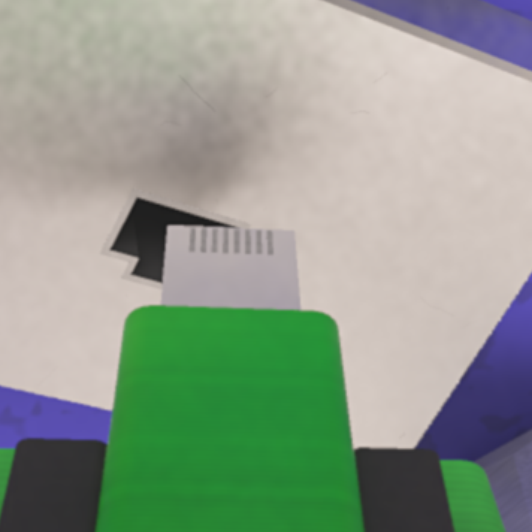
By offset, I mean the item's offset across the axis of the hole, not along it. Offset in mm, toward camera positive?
5 mm
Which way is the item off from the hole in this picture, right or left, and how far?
Right, 5 mm
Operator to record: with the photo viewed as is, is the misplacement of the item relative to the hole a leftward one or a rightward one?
Rightward
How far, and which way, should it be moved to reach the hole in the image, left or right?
5 mm left
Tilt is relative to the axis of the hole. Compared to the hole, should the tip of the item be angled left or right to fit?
Left.
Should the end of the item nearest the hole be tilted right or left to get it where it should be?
left
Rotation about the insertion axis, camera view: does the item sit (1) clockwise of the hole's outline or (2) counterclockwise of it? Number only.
2
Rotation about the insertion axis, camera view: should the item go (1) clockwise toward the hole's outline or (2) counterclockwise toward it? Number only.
1
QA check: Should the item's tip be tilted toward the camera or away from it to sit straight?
The tip should be tilted 2° toward the camera.
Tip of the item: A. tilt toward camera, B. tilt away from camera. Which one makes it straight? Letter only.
A
